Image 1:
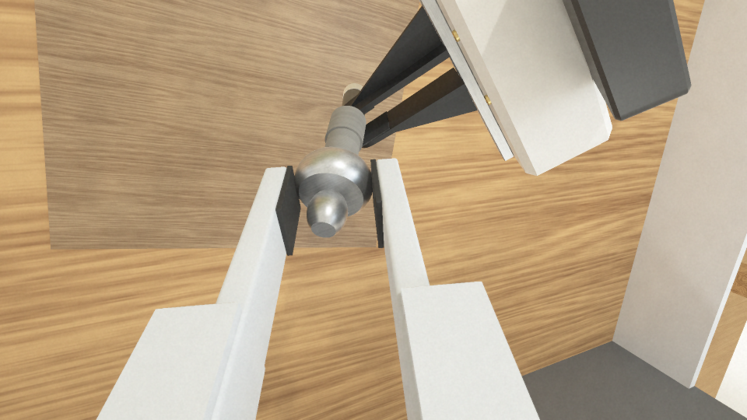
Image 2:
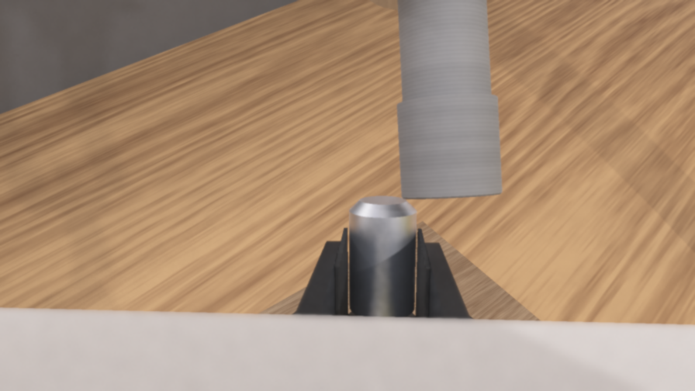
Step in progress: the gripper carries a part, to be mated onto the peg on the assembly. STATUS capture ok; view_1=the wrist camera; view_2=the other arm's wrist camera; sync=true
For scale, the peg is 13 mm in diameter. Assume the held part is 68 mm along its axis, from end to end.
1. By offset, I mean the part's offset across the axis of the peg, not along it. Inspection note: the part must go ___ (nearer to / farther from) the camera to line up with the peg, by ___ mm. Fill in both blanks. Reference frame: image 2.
Farther from, 7 mm
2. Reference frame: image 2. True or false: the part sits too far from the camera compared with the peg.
False
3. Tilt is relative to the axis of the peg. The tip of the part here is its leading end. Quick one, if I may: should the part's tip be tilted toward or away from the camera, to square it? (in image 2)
Away
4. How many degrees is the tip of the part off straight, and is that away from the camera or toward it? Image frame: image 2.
8°, toward the camera
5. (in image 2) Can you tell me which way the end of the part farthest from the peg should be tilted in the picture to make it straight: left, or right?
Right
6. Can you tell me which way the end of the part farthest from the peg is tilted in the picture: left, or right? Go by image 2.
Left
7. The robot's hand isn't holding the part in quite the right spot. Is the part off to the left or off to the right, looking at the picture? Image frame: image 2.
It's off to the right.
